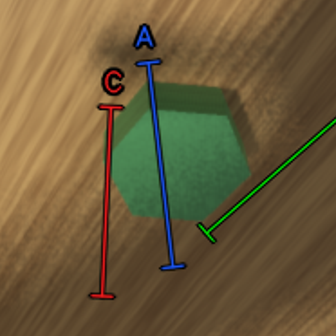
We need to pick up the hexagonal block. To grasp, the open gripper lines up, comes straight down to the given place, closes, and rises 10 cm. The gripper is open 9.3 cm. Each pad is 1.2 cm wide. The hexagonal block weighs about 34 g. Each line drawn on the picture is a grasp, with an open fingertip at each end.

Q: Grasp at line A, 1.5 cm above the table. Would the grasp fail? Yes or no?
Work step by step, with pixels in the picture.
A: Open fingertips: (148, 62) and (172, 267)
Way in: clear.
The fingers overlap it by 0.5 cm from their tips.
Width at the pads: 4.8 cm
Once gripped, the pads press on it about 5° from head-on.
Weight: about 34 g
Center of mass: (175, 152), 0.6 cm horizontally from the middle of where it's gripped
The pads can hold that.
Answer: No
